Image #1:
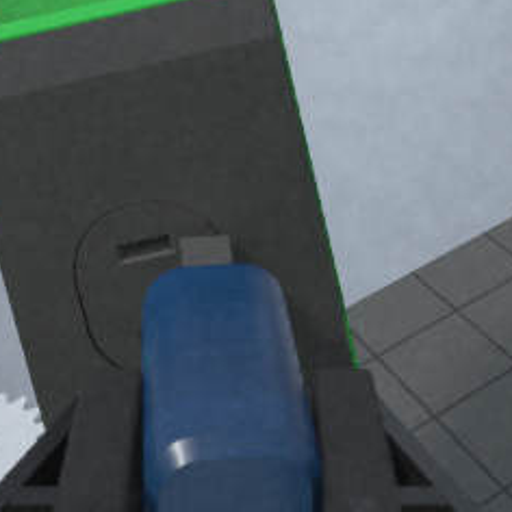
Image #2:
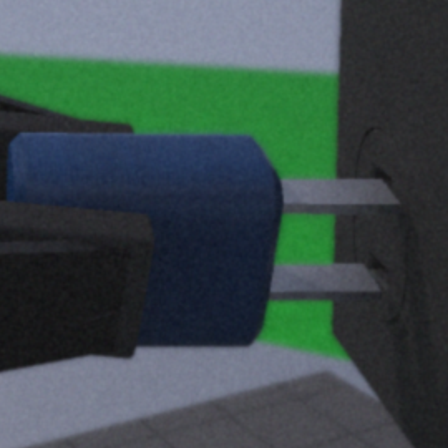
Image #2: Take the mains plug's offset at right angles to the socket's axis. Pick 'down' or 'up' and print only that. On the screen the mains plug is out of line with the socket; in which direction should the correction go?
up
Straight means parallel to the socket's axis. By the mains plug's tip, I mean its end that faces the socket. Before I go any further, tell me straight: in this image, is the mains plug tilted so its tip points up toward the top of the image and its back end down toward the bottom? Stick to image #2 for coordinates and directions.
No
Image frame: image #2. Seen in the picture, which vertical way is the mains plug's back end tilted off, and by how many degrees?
Up, 2°
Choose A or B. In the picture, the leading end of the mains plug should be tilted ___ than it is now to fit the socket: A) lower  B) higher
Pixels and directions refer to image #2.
B
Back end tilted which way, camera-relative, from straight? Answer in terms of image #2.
Toward the camera.
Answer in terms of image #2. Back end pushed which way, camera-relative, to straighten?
Away from the camera.
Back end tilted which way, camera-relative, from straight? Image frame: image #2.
Toward the camera.
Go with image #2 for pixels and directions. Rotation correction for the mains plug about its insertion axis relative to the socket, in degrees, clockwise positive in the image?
-13
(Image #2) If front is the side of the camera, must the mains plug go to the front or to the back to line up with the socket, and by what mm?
To the back, 7 mm.
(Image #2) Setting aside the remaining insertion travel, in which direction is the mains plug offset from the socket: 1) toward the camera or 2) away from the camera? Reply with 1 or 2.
1
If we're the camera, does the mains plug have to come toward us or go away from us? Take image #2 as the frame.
away from us
